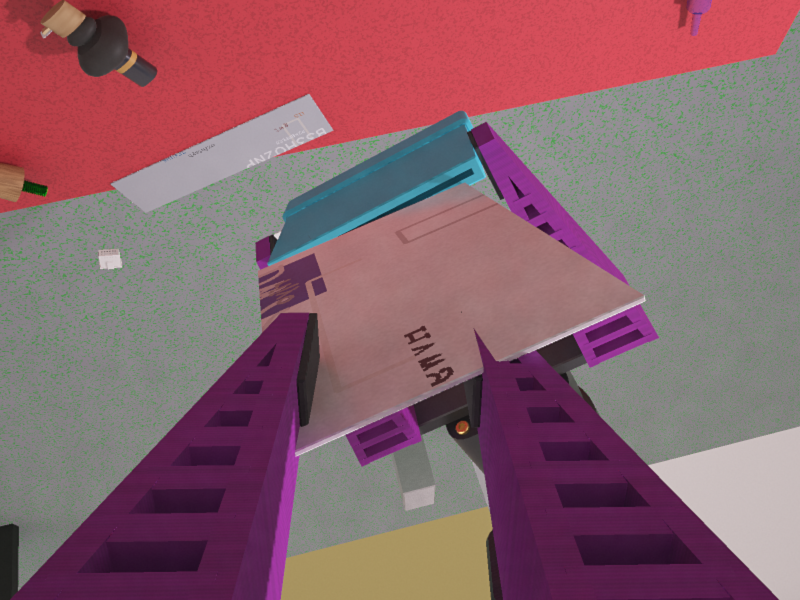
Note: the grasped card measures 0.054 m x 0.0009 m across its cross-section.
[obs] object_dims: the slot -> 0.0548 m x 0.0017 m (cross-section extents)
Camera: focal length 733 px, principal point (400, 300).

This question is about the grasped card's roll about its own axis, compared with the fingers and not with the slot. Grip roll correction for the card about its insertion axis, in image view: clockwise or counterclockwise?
clockwise
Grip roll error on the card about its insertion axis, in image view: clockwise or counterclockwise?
counterclockwise
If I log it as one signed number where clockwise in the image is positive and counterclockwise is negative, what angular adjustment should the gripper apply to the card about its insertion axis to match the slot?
-8°
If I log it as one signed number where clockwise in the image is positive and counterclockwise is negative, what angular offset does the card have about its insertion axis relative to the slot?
8°
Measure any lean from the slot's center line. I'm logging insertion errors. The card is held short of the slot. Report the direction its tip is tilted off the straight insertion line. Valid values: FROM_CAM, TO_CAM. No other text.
FROM_CAM
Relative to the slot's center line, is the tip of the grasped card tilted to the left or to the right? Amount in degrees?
left, 11°
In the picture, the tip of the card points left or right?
left
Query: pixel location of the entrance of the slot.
(373, 221)
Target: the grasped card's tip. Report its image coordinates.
(362, 227)
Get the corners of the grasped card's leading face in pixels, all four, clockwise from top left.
(263, 268), (459, 184), (460, 187), (264, 271)
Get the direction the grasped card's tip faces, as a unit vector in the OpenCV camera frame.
[-0.20, -0.32, 0.92]
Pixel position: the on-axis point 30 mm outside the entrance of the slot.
(368, 269)
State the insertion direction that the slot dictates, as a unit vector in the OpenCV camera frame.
[0.00, -0.43, 0.90]
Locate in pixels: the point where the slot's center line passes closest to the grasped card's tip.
(372, 230)
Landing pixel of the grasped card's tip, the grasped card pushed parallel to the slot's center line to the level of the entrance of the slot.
(364, 219)
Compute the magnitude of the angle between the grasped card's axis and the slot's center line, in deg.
13°
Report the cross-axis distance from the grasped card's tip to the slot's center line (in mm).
2 mm
